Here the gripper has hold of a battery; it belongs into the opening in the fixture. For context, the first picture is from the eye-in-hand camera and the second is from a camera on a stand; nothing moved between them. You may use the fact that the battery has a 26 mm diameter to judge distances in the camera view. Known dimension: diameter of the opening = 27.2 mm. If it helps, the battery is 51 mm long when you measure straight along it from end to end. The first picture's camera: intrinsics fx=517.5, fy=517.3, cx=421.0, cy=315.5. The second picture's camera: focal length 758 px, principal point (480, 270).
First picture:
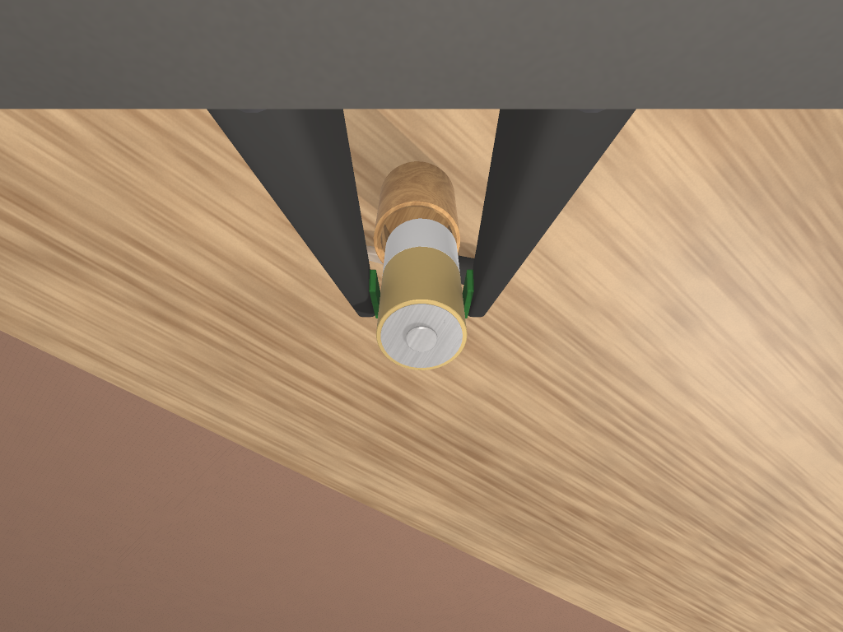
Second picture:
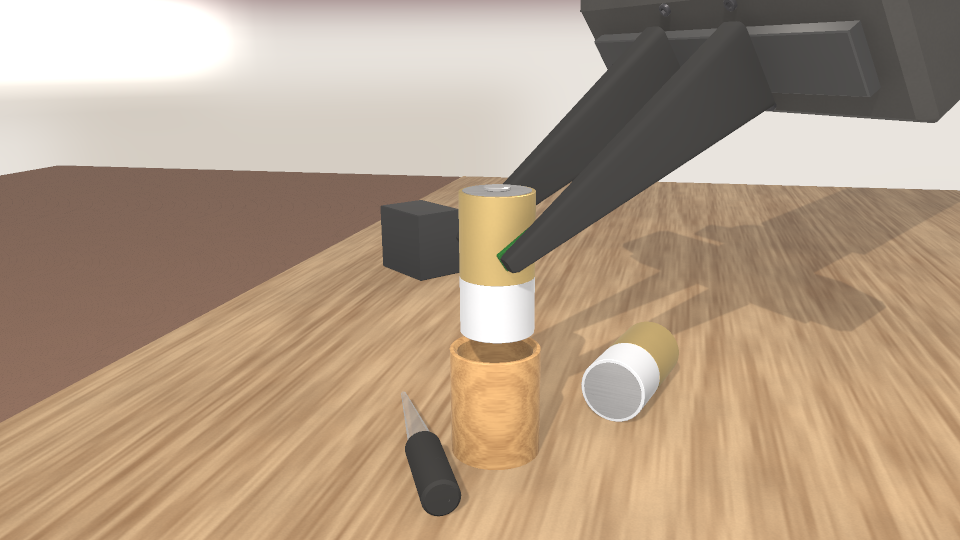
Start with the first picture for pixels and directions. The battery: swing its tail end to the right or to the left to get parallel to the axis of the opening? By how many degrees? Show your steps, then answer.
Tip at (421, 250)
50 mm back along its center line: (421, 337)
If it were straight, that would be at (421, 337)
The difference has a component of 0.4 px to the right
At about 3.5 px/mm, that's 0.4 / 3.5 = 0.1 mm
Its tail end leans asin(0.1 / 50) = 0° that way
So: 0 deg
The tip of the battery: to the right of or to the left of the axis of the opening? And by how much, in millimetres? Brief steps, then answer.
Tip at (421, 250), opening at (416, 242)
Gap along the axis ≈ 6.6 mm
Pushed straight in, it lands at (421, 242)
Its miss has a component of 4.4 px to the right
Scale that way ≈ 2.68 px/mm
Offset = 4.4 / 2.68 = 1.6 mm
So: 1.6 mm right
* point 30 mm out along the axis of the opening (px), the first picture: (416, 286)
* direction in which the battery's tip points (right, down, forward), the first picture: [0.00, -0.60, 0.80]
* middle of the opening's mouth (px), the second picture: (495, 346)
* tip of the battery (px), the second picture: (497, 330)
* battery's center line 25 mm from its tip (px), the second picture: (497, 262)
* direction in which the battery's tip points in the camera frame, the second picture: [0.01, 0.96, 0.27]
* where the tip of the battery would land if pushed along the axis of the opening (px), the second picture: (497, 348)
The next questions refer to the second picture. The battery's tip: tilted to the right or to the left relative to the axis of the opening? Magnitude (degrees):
0 deg
